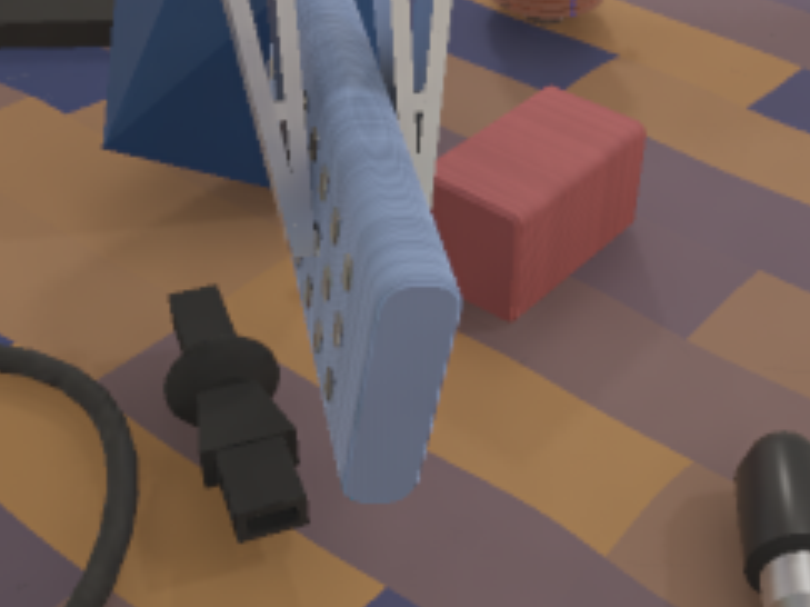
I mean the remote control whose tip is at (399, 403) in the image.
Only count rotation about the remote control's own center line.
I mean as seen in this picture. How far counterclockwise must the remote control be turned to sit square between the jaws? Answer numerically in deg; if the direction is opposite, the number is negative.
8

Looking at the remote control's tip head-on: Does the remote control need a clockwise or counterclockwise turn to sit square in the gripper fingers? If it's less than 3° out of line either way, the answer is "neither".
counterclockwise

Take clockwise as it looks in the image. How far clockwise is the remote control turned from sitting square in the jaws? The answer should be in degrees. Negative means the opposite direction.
8
